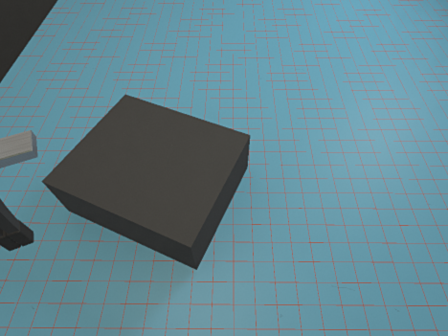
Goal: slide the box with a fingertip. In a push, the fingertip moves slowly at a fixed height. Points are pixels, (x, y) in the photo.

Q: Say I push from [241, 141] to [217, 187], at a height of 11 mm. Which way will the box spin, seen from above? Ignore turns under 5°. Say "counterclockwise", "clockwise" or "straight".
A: clockwise
